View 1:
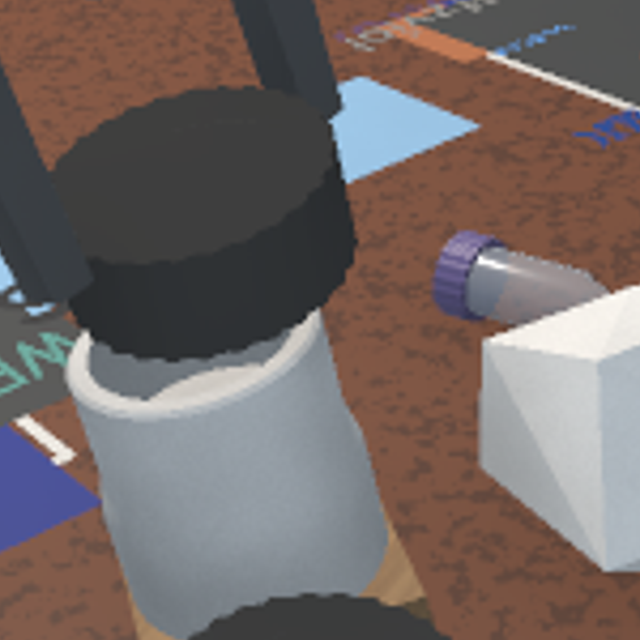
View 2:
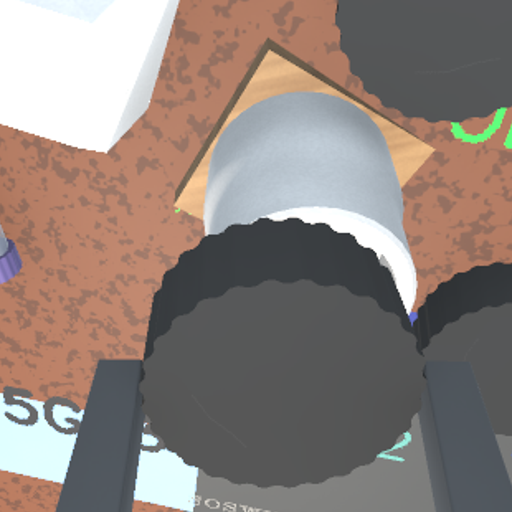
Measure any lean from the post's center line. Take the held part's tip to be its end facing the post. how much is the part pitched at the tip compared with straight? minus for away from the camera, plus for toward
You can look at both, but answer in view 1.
-6°
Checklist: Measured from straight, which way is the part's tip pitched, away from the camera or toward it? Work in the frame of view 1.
The tip is pitched 6° away from the camera.
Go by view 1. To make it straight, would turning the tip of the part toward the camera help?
Yes
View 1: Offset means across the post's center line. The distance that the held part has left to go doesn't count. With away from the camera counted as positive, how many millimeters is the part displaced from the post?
3 mm
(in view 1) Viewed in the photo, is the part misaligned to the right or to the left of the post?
Right
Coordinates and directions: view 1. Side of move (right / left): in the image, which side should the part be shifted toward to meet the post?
Left
